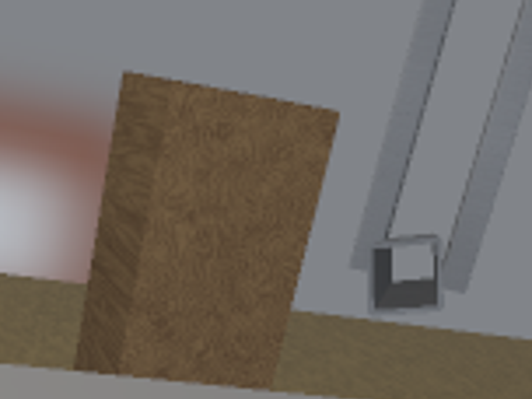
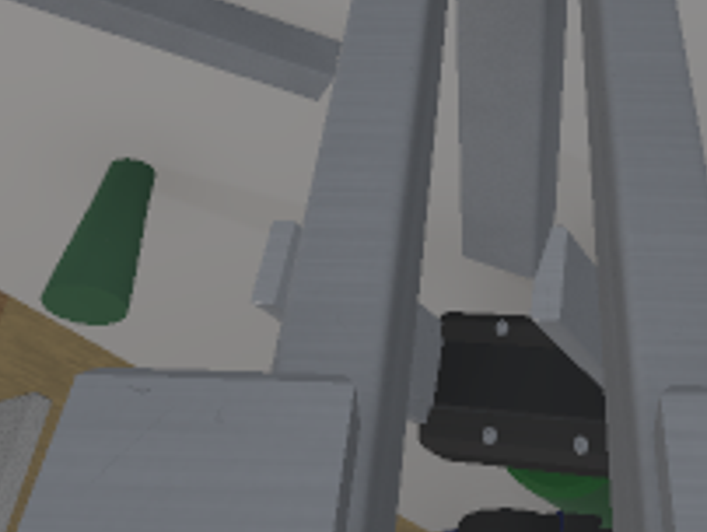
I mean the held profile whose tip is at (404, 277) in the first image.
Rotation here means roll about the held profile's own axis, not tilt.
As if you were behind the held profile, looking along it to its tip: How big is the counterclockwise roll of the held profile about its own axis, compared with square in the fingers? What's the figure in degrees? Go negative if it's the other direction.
-17.8
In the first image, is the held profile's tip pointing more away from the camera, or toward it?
toward
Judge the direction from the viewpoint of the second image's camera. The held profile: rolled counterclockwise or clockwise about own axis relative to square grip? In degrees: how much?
clockwise, 17.8 degrees
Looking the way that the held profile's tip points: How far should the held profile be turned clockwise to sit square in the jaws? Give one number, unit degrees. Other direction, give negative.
-17.8
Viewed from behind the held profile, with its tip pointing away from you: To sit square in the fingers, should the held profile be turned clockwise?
no
